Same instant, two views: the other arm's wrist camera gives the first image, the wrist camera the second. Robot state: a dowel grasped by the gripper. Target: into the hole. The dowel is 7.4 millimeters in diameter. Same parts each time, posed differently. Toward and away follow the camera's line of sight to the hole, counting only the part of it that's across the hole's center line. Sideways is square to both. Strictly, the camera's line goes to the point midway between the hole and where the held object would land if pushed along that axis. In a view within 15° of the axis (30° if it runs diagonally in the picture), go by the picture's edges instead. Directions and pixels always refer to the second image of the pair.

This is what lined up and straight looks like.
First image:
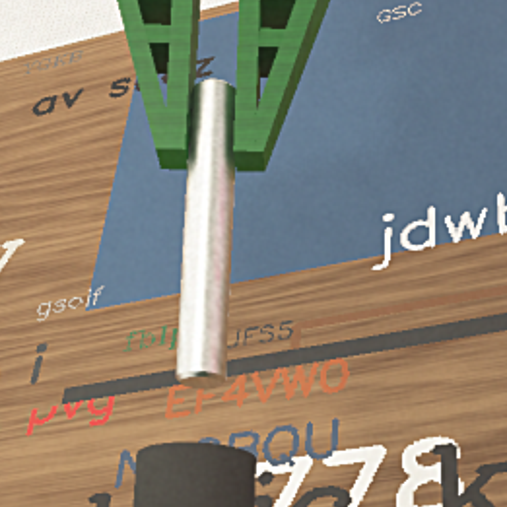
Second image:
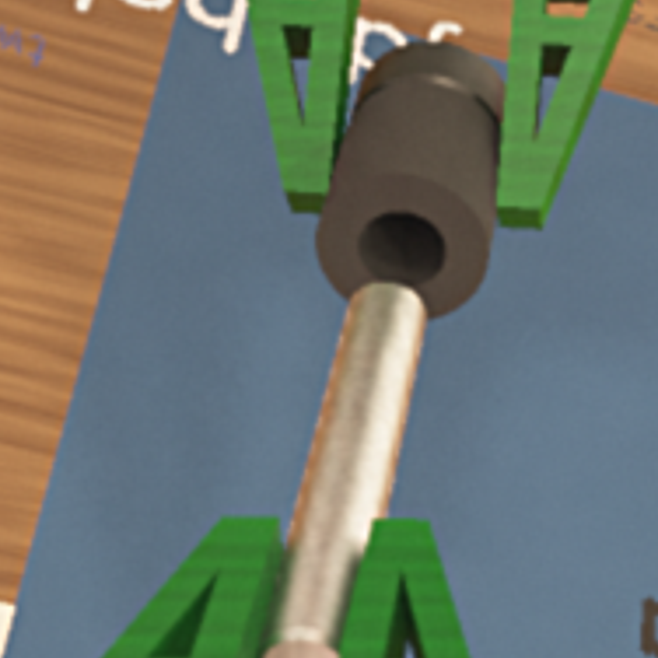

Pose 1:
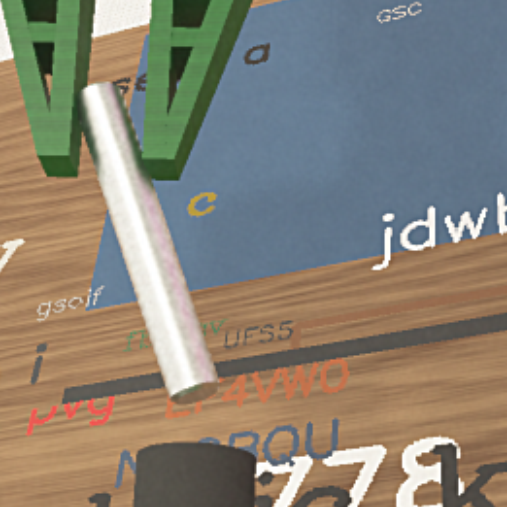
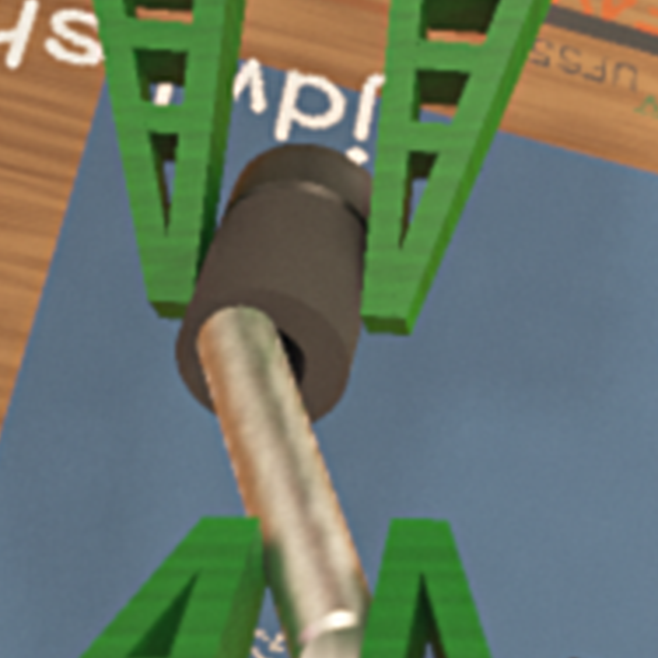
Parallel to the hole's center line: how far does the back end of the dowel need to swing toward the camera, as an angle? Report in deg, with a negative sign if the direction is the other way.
-10

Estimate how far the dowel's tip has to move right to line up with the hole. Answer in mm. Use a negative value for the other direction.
+3.0

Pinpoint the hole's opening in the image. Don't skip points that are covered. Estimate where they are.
(262, 361)

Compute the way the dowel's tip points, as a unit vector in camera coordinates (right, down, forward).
[-0.33, -0.51, 0.79]

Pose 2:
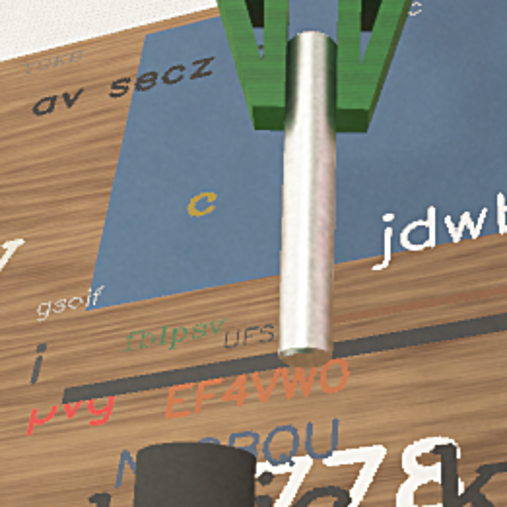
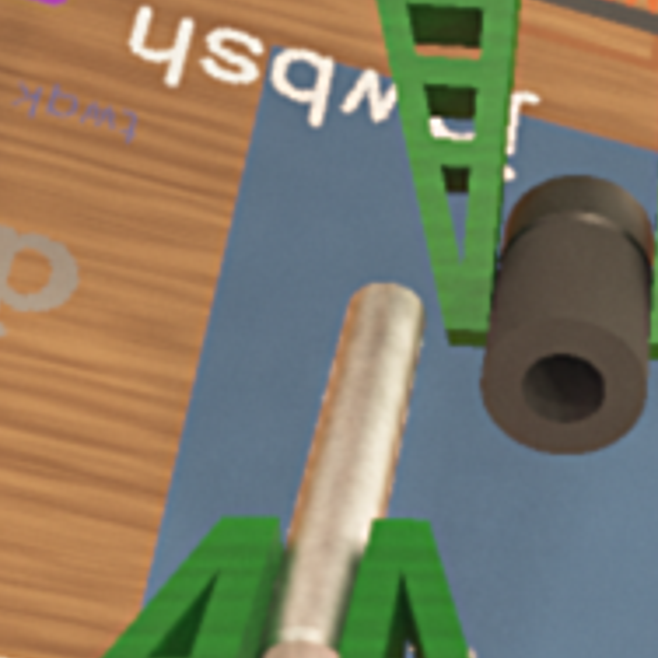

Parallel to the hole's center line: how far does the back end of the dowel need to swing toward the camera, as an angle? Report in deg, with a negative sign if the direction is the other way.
0

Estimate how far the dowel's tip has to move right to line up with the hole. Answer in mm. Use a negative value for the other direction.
+18.2

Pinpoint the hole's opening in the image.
(563, 388)

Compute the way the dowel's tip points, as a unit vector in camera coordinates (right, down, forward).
[0.02, -0.58, 0.81]
